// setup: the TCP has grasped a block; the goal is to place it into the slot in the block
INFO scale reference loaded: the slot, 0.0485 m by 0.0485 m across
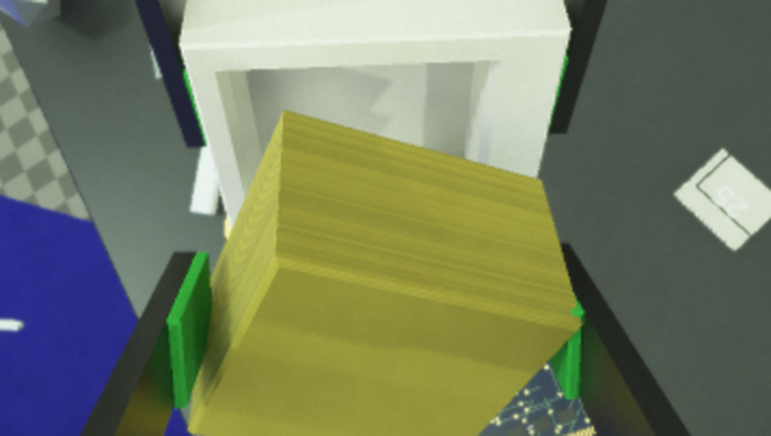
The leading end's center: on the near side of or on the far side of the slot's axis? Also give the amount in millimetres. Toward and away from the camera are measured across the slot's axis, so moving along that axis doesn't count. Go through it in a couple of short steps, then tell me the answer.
Leading end at [365, 231], slot at [363, 153]
Gap along the axis ≈ 20.4 mm
Pushed straight in, it lands at [362, 145]
Its miss has a component of 8.1 px to the near side
Scale that way ≈ 3.0 px/mm
Offset = 8.1 / 3.0 = 2.7 mm
=> Near side, 2.7 mm

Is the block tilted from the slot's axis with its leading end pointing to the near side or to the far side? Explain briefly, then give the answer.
Leading end at [365, 231]
30 mm back along its center line: [373, 373]
If it were straight, that would be at [371, 388]
The difference has a component of 11.7 px to the near side
At about 2.46 px/mm, that's 11.7 / 2.46 = 4.8 mm
Its back end leans asin(4.8 / 30) = 9° that way, so its leading end points to the far side
=> Far side

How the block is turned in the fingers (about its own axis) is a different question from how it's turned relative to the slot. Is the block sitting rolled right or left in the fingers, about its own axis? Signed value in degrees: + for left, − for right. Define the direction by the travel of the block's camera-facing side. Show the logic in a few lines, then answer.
Across its leading end, its midline runs from [246, 203] to [475, 257]
Square in the fingers, that would run from [242, 235] to [488, 226]
So it's rolled about 22° right
=> -22

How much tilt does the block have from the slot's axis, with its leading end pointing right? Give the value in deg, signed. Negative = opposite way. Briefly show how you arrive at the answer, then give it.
Leading end at [365, 231]
30 mm back along its center line: [373, 373]
If it were straight, that would be at [371, 388]
The difference has a component of 2.4 px right
At about 6.2 px/mm, that's 2.4 / 6.2 = 0.4 mm
Its back end leans asin(0.4 / 30) = 1° that way, so its leading end points left
=> -1

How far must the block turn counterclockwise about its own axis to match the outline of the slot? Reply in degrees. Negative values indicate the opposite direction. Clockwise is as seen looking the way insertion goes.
24

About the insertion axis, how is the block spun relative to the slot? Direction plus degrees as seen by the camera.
CW 24°

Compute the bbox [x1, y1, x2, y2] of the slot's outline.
[227, 67, 491, 222]

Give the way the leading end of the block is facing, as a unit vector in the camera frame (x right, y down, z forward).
[-0.04, -0.65, 0.76]

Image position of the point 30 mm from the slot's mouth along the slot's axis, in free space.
[367, 284]
